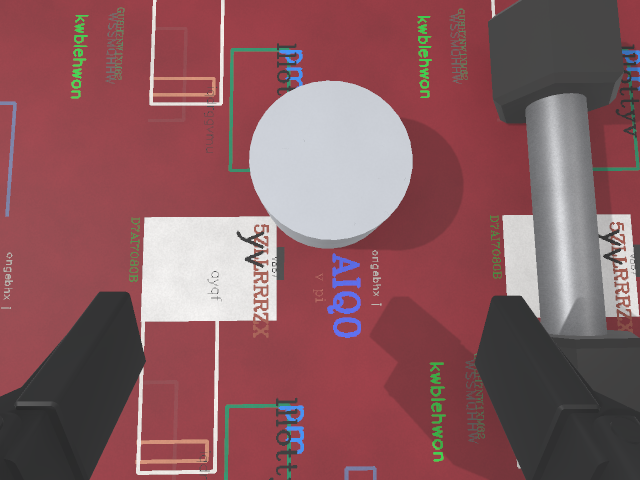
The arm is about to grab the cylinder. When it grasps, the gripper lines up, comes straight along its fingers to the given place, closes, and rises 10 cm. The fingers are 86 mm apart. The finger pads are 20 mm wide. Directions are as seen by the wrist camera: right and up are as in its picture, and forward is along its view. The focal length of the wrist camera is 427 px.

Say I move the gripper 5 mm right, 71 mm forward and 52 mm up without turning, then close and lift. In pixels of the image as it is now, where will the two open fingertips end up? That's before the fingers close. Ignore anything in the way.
(224, 168) and (430, 171)

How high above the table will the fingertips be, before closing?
32 mm

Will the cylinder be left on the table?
No

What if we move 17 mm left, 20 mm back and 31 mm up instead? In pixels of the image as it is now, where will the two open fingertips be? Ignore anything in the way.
(12, 195) and (435, 201)

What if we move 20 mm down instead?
(139, 409) and (482, 411)

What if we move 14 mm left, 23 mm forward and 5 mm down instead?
(125, 329) and (408, 331)

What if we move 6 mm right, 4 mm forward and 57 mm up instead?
(169, 104) and (499, 109)

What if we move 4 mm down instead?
(139, 344) and (481, 347)

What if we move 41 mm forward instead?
(189, 303) and (437, 306)

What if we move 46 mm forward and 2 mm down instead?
(193, 307) and (433, 310)

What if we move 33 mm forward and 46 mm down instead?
(182, 448) and (443, 449)
